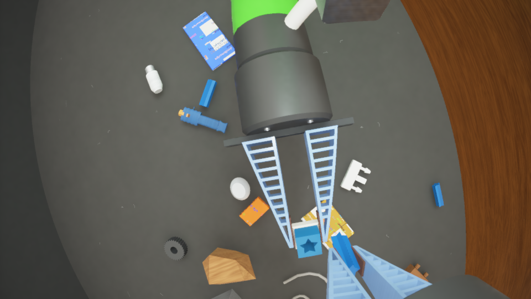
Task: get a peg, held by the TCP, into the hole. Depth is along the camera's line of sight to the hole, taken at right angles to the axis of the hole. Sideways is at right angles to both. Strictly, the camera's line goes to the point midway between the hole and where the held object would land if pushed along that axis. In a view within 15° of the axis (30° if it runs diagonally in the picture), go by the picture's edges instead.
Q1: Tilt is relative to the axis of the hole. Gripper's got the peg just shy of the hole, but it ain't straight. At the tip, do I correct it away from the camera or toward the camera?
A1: Away

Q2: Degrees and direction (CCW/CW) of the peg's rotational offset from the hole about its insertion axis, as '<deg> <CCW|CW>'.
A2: 10.6 CW

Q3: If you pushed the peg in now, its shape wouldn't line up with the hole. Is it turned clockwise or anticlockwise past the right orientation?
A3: It's turned clockwise past it.

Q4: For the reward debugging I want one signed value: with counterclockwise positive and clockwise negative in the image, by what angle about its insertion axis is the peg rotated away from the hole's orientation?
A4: -10.6°

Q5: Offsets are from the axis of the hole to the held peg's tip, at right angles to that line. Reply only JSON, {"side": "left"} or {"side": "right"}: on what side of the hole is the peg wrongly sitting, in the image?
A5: {"side": "right"}

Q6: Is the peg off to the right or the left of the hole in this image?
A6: The right
